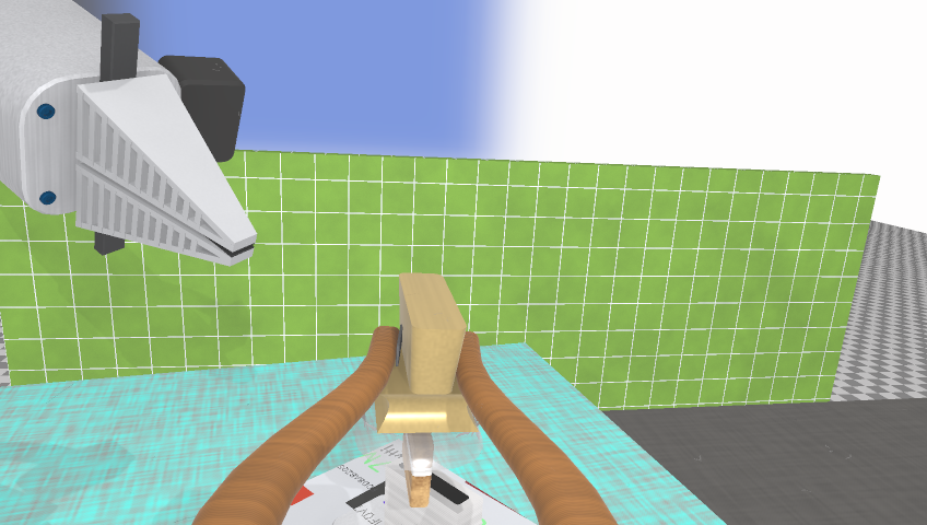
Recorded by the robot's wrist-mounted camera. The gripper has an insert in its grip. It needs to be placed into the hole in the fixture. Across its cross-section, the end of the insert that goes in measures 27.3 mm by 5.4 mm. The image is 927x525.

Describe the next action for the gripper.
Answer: Tilt the insert's top 2 degrees to the left, pivoting on its leading end. Turn it 36 degrees anticlockwise, as seen from its top. Move the insert 5.6 mm to the right and 8.4 mm away from the viewer. Then push it straight in.
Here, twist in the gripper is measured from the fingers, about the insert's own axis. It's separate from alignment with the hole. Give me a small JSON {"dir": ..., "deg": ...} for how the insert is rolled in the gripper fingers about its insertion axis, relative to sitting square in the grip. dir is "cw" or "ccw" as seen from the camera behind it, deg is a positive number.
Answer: {"dir": "ccw", "deg": 8}
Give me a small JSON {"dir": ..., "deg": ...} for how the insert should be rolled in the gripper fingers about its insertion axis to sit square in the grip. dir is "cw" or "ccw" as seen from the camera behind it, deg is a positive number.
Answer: {"dir": "cw", "deg": 8}
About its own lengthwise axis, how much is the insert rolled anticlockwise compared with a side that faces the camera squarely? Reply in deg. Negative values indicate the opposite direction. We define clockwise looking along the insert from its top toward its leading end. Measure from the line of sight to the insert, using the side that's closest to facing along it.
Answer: 9
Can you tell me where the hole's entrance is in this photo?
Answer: (432,480)
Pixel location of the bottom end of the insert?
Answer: (414,478)
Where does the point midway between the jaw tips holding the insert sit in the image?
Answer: (426,335)
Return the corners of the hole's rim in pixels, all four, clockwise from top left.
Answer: (397,465), (410,458), (470,497), (457,505)
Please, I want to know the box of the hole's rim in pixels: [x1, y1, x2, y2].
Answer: [397, 458, 470, 505]
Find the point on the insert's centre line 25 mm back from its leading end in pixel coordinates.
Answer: (420,403)
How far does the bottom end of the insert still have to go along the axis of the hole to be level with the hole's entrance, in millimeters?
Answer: 6.3 mm
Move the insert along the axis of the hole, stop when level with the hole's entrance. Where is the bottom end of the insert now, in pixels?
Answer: (413,497)
